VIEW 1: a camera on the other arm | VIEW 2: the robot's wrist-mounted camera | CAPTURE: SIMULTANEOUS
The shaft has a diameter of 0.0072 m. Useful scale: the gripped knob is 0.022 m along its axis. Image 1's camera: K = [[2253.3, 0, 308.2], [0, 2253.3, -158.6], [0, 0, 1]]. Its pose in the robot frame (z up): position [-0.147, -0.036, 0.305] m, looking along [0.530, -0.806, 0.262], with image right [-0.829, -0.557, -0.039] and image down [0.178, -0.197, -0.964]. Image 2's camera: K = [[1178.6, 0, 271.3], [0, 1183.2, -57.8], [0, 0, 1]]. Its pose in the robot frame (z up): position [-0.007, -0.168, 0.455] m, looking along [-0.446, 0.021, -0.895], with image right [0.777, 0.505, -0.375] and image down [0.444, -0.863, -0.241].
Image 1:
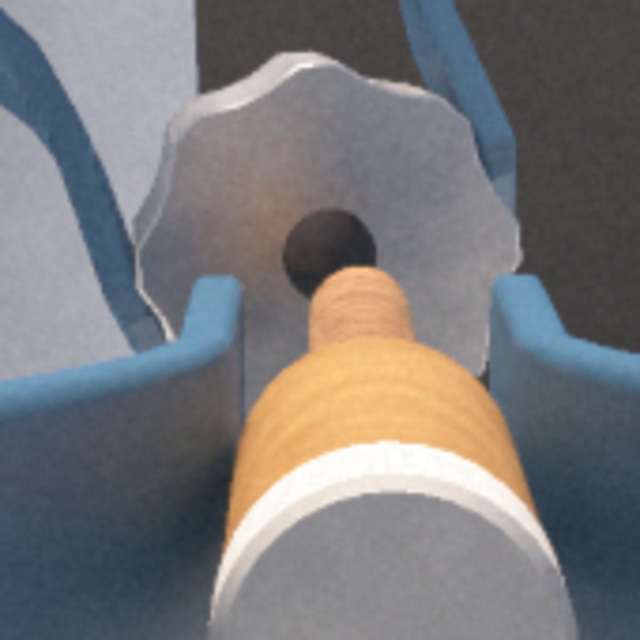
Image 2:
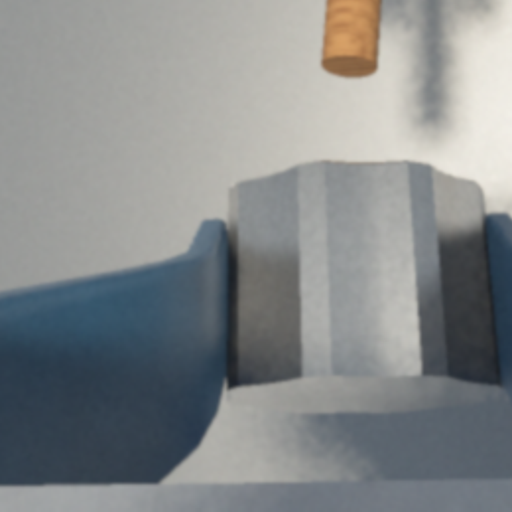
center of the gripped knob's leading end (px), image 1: (330, 256)
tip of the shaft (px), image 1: (359, 317)
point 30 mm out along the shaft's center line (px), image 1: (352, 241)
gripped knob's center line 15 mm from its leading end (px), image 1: (312, 234)
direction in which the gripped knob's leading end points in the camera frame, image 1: [0.09, -0.06, -0.99]
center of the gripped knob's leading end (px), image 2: (352, 198)
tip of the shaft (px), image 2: (349, 66)
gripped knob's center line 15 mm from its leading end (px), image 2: (358, 331)
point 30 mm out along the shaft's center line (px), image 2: (332, 309)
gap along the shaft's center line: 18 mm
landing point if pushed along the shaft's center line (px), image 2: (361, 61)
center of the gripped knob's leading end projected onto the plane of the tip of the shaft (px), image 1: (331, 302)
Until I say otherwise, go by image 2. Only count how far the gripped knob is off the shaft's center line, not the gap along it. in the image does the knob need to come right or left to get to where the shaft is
left
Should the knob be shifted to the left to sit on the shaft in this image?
Yes
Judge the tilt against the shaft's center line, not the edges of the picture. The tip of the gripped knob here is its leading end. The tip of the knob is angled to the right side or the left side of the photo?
It is angled to the left side.
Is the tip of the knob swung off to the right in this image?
No.
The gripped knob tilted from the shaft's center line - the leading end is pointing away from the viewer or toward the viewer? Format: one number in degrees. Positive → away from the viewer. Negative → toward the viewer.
-1.3
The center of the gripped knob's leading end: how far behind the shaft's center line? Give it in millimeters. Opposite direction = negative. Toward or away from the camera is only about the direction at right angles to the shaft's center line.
-2
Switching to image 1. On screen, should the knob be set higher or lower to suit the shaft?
lower
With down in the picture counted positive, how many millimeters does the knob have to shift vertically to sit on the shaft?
1 mm
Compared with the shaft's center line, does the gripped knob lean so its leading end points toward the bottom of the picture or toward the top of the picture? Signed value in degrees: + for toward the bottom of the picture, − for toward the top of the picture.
-3.4
